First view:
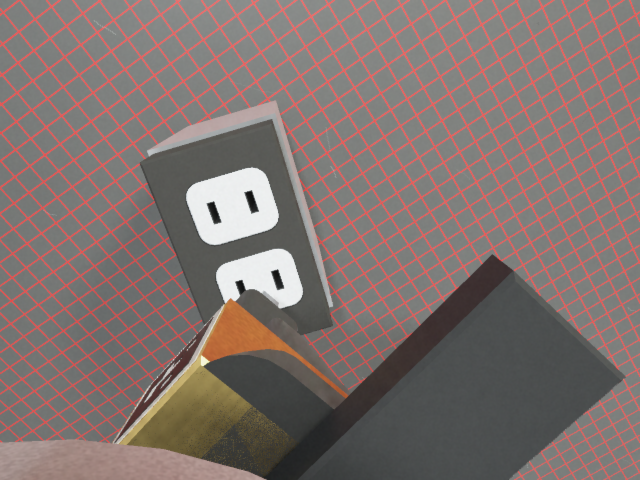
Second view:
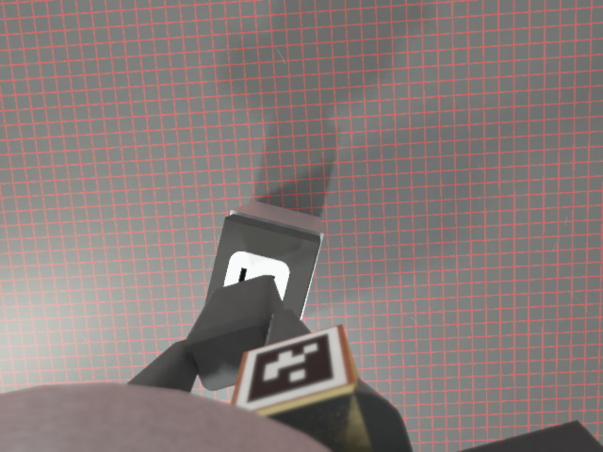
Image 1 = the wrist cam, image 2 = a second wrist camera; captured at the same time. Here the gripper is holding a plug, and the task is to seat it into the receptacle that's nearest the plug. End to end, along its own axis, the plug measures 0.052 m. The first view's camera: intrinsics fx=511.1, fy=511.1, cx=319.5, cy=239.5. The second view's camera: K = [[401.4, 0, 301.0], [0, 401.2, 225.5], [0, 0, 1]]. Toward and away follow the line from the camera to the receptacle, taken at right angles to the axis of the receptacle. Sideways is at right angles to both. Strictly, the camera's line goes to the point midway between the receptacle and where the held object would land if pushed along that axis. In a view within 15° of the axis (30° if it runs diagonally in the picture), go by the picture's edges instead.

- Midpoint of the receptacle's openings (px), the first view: [259, 285]
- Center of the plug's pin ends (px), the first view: [256, 312]
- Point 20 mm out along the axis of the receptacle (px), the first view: [257, 310]
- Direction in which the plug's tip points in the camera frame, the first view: [0.00, -0.23, 0.97]
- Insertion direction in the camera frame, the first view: [-0.08, -0.31, 0.95]
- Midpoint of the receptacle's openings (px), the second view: [256, 279]
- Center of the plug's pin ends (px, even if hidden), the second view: [254, 286]
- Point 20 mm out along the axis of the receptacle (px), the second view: [249, 292]
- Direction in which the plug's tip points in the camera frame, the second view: [0.00, -0.23, 0.97]
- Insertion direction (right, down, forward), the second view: [0.02, -0.11, 0.99]
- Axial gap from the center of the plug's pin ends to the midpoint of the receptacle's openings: 16.6 mm
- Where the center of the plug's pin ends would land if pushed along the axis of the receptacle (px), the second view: [259, 276]
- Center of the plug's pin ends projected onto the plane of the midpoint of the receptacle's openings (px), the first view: [258, 290]
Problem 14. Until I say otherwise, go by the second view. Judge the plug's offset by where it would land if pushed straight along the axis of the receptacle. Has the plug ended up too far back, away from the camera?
No
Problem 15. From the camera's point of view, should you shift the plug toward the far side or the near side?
The far side
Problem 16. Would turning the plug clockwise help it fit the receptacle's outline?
Yes.
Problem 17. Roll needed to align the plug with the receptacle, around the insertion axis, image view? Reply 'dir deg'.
cw 32
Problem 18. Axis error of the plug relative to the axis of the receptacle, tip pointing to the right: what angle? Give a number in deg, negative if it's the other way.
-4
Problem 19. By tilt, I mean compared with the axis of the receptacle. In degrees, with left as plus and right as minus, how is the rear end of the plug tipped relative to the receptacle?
-4°
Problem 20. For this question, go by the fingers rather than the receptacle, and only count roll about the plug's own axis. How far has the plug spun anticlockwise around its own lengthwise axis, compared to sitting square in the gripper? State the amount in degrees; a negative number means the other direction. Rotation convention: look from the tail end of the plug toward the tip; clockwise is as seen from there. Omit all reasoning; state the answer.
0
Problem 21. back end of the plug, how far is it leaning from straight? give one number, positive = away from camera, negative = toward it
+5°
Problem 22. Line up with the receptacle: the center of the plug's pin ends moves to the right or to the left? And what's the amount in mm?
0.6 mm left
